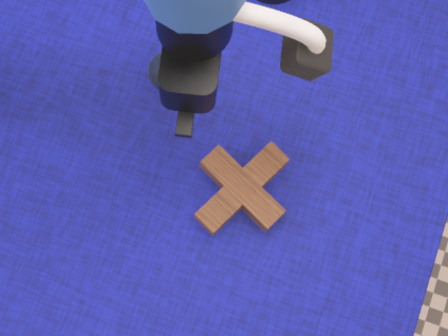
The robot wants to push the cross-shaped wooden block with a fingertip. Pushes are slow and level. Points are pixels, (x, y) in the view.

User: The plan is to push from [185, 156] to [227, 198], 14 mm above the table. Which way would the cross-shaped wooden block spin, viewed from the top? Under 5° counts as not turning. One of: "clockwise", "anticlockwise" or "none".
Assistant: anticlockwise
